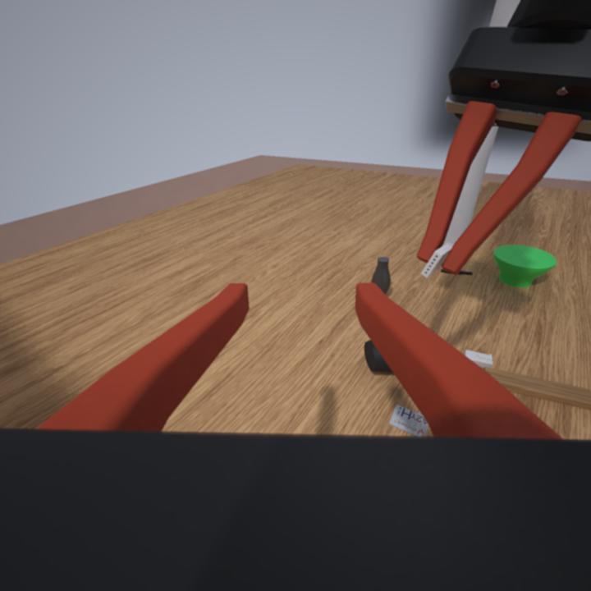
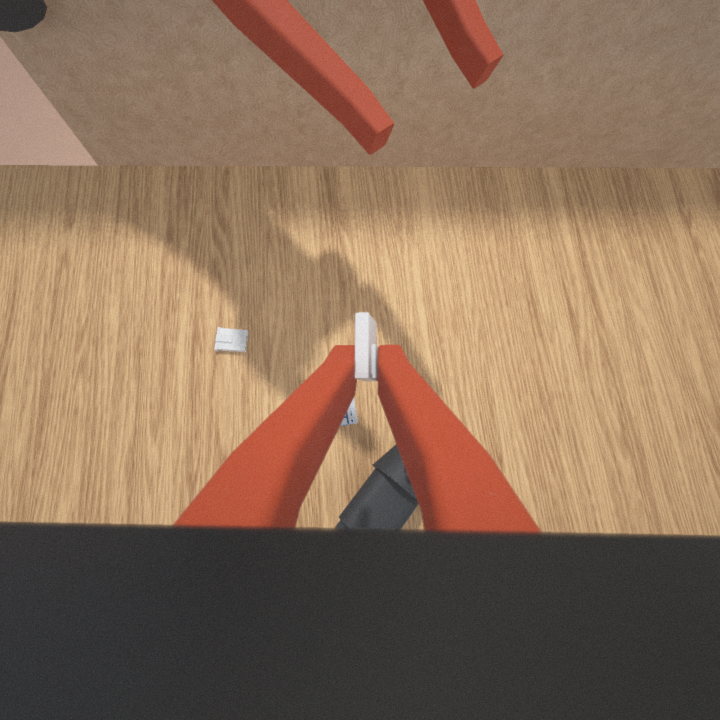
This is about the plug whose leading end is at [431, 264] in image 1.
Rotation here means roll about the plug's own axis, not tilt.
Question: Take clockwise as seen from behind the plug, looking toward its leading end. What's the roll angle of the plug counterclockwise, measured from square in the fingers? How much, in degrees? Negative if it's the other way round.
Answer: 10

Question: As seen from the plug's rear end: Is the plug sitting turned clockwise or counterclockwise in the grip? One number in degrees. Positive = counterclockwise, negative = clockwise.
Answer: 10
